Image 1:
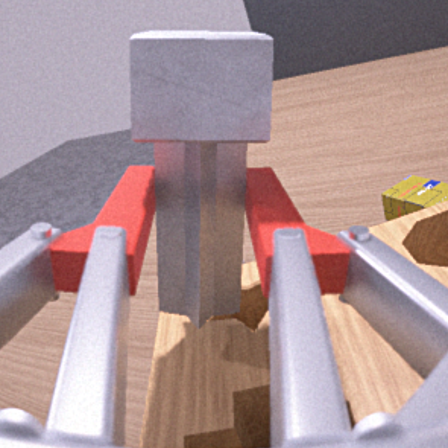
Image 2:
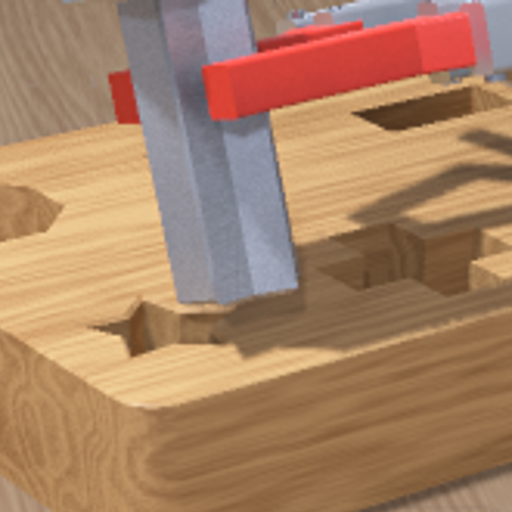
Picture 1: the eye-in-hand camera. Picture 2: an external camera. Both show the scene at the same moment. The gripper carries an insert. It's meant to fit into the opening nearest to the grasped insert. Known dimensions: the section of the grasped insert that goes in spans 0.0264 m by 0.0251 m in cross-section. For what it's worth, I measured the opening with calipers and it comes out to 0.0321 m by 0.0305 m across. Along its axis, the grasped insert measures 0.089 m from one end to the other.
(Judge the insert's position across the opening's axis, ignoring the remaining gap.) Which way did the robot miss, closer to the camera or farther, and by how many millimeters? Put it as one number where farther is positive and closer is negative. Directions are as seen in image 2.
-8 mm
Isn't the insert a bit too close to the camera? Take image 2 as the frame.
Yes
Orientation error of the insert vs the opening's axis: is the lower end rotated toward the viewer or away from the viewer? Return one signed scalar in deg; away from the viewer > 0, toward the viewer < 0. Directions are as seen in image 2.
-14
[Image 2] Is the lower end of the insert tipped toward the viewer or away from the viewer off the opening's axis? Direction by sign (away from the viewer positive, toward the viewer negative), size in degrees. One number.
-14
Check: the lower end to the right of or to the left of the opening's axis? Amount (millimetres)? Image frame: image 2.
Right, 17 mm
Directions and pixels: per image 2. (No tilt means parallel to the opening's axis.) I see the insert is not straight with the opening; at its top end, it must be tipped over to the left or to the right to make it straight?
It must be tipped to the right.
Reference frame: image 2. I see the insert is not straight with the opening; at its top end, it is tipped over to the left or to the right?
It is tipped to the left.
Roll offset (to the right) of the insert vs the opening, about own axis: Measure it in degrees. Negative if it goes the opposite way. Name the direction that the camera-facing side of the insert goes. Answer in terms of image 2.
1
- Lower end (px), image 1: (199, 307)
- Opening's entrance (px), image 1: (249, 300)
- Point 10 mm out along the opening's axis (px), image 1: (243, 278)
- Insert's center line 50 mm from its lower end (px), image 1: (200, 166)
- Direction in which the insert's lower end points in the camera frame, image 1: [-0.01, 0.98, 0.19]
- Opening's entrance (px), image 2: (163, 324)
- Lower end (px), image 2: (245, 296)
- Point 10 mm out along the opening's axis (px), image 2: (161, 279)
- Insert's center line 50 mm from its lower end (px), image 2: (196, 47)
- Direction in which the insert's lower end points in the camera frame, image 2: [0.17, 0.94, 0.31]
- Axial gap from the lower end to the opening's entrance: 9 mm
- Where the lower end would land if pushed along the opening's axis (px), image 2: (247, 338)
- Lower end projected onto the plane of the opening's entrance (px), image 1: (206, 327)
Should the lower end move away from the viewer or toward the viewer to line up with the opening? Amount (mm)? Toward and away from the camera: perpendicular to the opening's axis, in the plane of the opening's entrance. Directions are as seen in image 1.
Away, 8 mm
